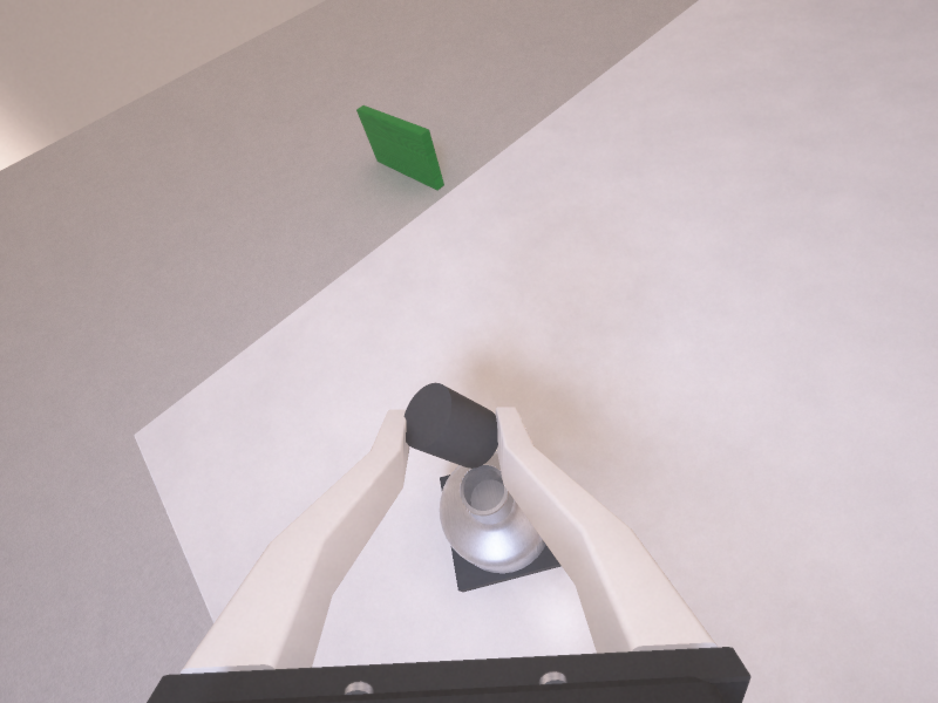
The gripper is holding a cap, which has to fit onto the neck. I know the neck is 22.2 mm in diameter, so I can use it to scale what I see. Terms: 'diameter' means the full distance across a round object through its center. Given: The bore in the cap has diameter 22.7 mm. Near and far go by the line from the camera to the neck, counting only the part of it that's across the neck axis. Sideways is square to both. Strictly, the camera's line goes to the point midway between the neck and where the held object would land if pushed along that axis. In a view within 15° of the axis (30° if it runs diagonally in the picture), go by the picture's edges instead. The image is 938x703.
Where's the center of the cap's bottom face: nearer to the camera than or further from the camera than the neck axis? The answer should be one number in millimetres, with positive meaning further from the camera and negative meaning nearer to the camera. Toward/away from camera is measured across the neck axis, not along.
17.4
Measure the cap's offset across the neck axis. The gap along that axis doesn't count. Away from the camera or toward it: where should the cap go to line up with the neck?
Toward it
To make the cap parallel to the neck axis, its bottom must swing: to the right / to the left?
Left
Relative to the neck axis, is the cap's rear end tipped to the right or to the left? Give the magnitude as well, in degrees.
Left, 26°
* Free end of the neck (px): [483, 489]
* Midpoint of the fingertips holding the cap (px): [452, 426]
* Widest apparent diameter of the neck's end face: 50 px
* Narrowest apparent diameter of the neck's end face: 47 px
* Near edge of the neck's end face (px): [495, 511]
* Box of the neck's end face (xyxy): [460, 465, 507, 514]
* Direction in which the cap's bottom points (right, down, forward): [0.64, 0.42, 0.64]
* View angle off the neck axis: 17°
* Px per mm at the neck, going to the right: 2.3
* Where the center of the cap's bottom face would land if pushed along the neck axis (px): [481, 447]
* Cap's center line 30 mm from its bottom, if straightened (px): [462, 408]
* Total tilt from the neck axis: 29°
